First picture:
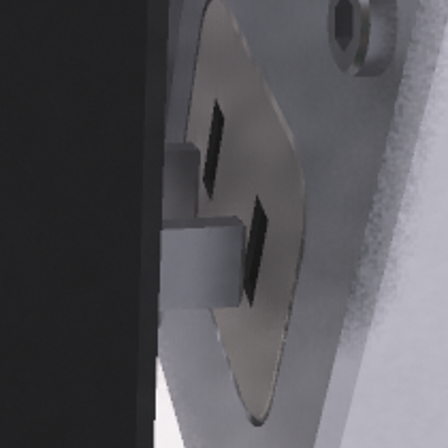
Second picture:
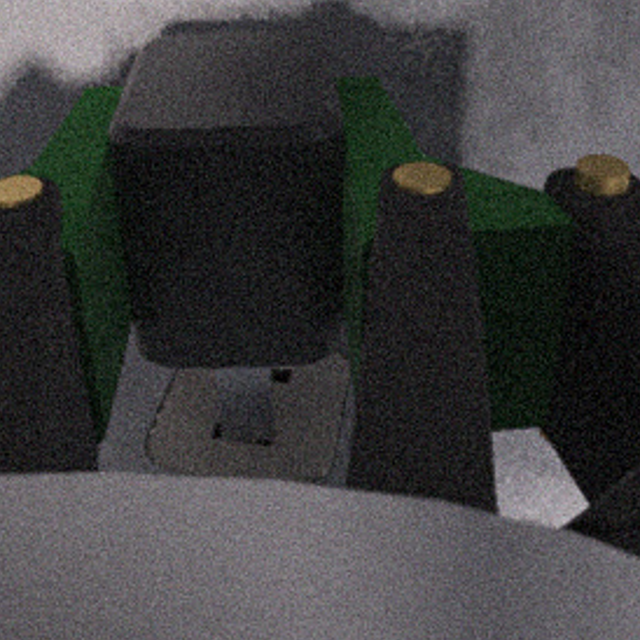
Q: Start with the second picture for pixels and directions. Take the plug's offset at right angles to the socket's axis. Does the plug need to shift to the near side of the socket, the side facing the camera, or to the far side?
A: far
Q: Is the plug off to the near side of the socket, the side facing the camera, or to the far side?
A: near
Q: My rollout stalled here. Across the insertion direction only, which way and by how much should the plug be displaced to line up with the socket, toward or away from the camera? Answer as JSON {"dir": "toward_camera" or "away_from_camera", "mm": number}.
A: {"dir": "away_from_camera", "mm": 2}
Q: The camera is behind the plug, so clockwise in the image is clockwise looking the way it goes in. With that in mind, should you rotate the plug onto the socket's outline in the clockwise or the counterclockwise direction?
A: Rotate it in the clockwise direction.
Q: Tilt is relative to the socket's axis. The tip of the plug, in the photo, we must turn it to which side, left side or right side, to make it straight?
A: left
